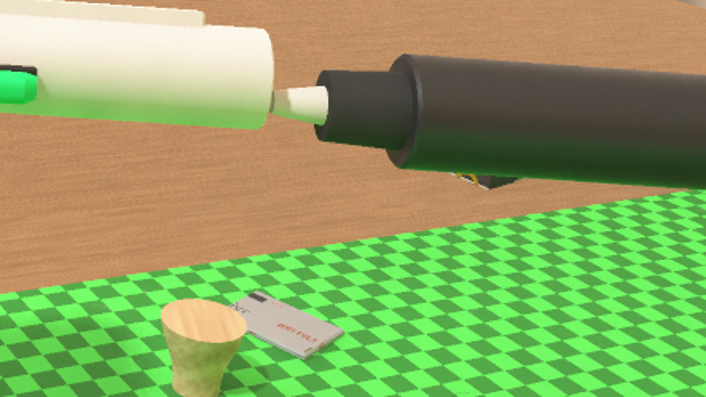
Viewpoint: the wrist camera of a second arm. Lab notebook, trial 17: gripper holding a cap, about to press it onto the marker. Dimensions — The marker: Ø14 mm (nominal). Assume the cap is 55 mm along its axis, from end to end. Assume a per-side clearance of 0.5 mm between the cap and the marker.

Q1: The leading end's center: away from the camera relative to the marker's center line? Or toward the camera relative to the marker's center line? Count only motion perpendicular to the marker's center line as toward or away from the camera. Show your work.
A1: Leading end at (260,78), marker at (271,102)
Gap along the axis ≈ 2.8 mm
Pushed straight on, it lands at (276,80)
Its miss has a component of 3.1 px toward the camera
Scale that way ≈ 1.33 px/mm
Offset = 3.1 / 1.33 = 2.3 mm
Answer: Toward

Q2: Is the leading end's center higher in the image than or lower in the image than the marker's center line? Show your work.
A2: Leading end at (260,78), marker at (271,102)
Gap along the axis ≈ 2.8 mm
Pushed straight on, it lands at (276,80)
Its miss has a component of 22.3 px up in the image
Scale that way ≈ 5.68 px/mm
Offset = 22.3 / 5.68 = 3.9 mm
Answer: Higher

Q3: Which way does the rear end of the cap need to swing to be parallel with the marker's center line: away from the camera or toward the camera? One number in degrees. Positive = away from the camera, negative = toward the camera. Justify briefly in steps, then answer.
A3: If it were straight, the cap would be seen about 77° from end-on
It's seen about 75° from end-on
Its rear end leans 77 - 75 = 2° toward the camera, so its leading end points away from the camera
Answer: 2

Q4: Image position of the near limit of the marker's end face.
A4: (274,102)

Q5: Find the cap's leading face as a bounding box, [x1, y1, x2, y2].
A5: [247, 28, 274, 129]

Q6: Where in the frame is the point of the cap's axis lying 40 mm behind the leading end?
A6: (33,63)

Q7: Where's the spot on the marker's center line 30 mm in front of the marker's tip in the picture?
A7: (103,90)

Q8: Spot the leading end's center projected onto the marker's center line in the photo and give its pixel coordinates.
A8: (256,100)

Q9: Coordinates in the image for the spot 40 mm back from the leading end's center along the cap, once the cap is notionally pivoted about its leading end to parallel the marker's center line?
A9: (33,63)
